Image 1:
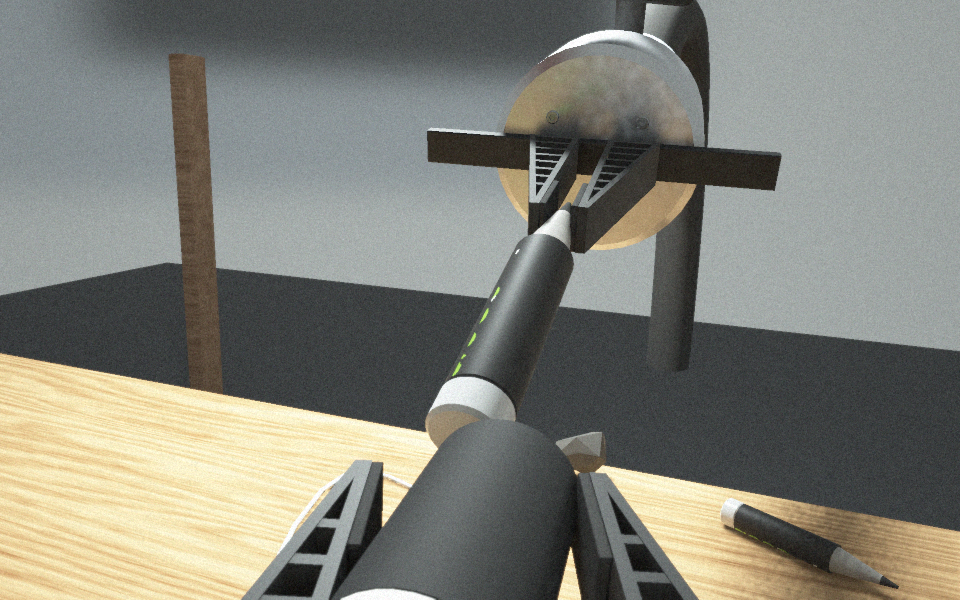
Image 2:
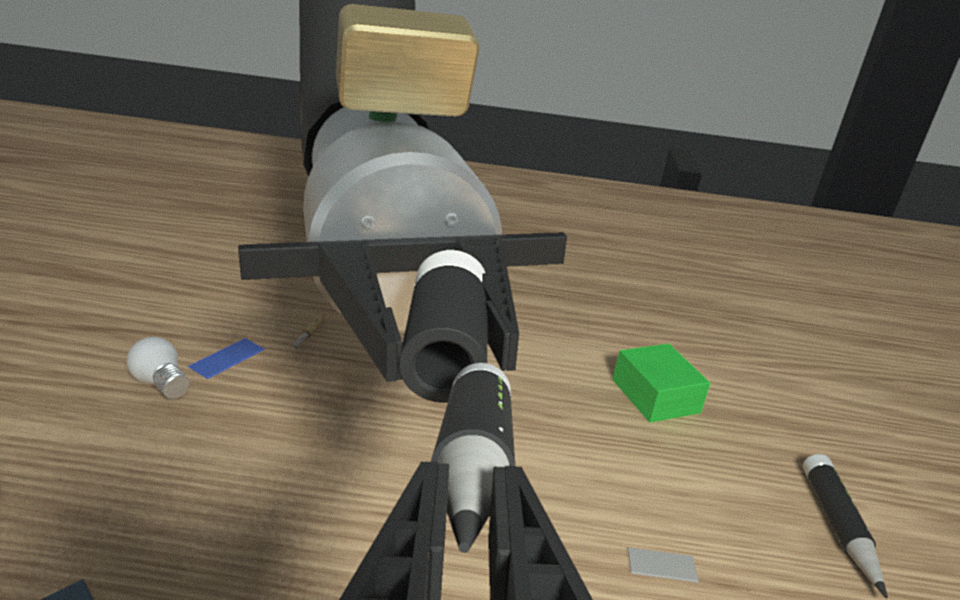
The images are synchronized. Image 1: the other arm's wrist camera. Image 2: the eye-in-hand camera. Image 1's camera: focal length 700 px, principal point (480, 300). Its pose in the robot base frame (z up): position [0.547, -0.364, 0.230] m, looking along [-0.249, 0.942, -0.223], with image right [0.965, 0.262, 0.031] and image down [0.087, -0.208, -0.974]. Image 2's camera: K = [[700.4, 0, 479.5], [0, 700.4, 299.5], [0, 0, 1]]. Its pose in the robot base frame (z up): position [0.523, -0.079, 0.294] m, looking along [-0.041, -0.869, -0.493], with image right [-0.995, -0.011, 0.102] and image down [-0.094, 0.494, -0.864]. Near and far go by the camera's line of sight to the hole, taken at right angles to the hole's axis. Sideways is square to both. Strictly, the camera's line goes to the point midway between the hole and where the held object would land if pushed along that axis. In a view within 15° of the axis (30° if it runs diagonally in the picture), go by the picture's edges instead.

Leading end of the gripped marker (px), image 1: (462, 438)
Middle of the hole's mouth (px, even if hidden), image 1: (503, 489)
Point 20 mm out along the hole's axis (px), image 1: (526, 439)
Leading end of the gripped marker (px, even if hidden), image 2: (481, 391)
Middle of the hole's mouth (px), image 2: (443, 367)
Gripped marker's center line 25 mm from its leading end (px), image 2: (478, 414)
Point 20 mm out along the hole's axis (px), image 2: (439, 405)
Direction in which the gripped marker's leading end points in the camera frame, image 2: [0.03, -0.10, 0.99]
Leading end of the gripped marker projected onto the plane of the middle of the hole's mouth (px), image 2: (481, 365)
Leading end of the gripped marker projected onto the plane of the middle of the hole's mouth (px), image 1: (441, 470)
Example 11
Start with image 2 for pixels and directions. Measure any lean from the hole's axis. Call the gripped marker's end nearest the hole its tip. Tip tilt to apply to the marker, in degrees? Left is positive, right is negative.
+2°
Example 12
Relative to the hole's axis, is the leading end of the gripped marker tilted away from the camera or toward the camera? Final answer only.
Away
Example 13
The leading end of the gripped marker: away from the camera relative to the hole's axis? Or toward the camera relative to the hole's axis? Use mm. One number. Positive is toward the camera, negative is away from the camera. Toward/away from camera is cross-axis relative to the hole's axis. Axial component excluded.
+1.2
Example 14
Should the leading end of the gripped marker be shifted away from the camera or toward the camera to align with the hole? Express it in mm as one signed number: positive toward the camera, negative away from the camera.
-1.2
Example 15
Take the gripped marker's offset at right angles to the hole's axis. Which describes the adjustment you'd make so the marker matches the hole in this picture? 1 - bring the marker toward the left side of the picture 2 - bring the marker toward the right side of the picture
1
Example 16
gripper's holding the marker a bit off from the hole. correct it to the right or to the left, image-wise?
to the left
